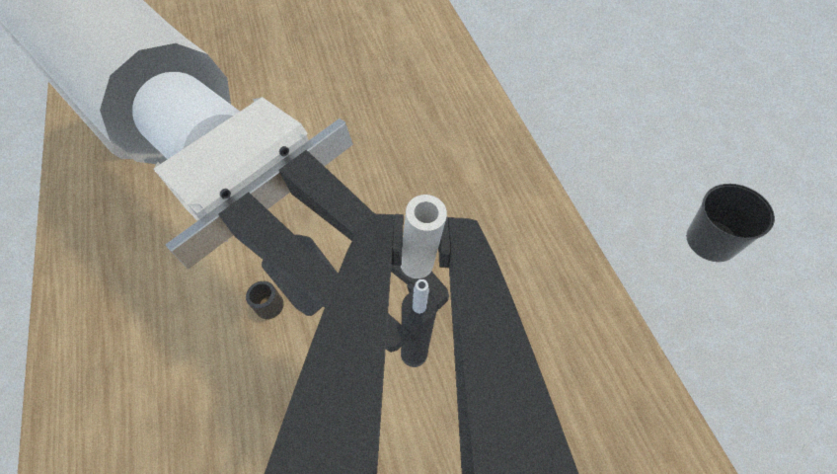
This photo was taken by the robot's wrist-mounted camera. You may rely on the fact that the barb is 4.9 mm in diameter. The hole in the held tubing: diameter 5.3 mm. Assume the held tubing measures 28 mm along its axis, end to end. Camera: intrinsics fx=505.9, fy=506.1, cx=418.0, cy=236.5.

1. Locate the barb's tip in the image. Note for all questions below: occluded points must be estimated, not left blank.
(421, 285)
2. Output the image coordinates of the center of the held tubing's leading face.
(416, 263)
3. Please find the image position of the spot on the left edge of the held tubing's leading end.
(400, 261)
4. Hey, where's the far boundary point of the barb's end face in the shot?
(422, 279)
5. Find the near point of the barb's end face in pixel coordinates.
(421, 290)
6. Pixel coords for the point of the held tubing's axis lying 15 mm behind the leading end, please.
(421, 238)
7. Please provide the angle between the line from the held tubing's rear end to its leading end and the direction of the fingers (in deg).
62
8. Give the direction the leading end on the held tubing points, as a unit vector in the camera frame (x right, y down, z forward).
[-0.08, 0.44, 0.89]
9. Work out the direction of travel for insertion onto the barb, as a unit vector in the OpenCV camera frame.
[-0.03, 0.43, 0.90]
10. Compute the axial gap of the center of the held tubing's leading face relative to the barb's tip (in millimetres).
25
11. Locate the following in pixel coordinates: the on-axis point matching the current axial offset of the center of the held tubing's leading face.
(425, 252)
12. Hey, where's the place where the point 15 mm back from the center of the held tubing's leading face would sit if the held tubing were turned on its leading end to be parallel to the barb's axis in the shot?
(418, 238)
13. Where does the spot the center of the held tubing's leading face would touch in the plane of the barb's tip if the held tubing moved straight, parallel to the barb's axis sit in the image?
(414, 295)
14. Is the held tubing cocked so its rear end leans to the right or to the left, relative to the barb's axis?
Right
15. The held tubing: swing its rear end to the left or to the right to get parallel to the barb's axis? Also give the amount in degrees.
2° left
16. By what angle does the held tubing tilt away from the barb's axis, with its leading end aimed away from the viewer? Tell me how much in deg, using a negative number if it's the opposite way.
-1
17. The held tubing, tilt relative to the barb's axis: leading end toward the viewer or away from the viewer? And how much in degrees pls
1° toward
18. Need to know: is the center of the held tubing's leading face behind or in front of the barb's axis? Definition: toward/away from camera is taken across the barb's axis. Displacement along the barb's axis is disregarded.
In front
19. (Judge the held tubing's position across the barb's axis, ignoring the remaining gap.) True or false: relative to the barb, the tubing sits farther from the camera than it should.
False
